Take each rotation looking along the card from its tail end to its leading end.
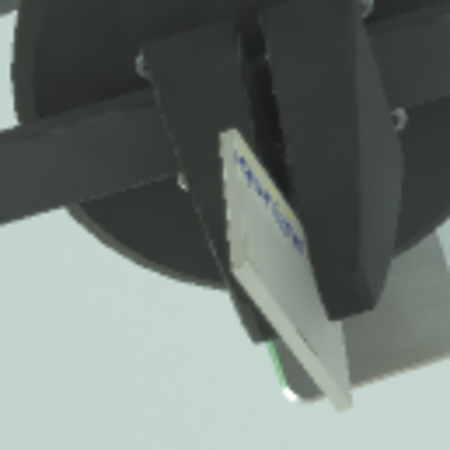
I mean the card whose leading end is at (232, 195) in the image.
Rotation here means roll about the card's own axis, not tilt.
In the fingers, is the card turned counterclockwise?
yes

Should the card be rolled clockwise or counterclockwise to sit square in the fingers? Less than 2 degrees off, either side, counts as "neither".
clockwise
